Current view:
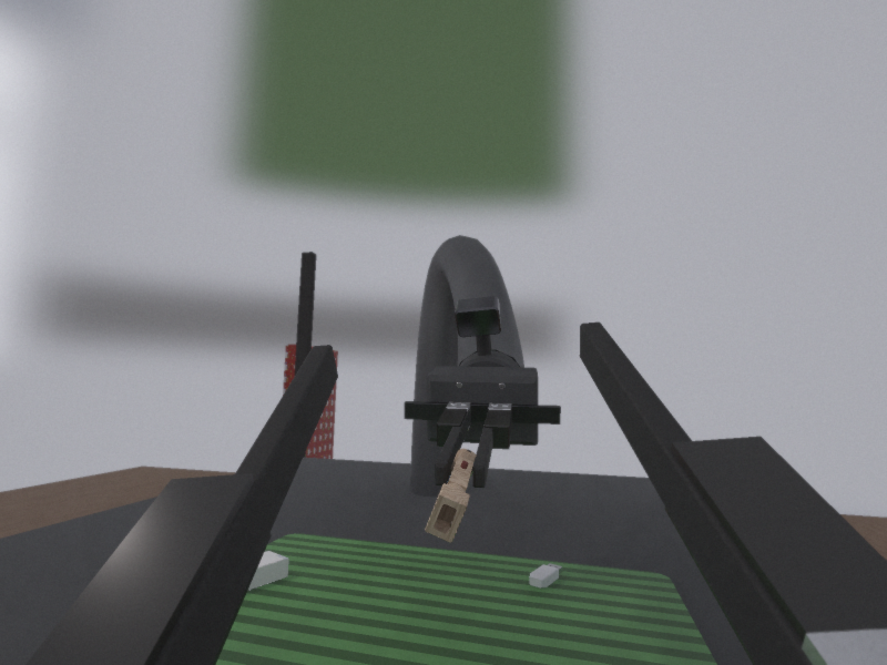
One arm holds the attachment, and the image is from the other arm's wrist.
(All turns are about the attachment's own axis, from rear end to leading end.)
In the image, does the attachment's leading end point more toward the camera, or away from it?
toward

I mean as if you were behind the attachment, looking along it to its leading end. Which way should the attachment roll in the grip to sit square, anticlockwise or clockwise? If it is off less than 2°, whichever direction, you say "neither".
clockwise

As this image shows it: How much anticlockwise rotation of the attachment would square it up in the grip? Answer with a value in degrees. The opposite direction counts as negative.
22
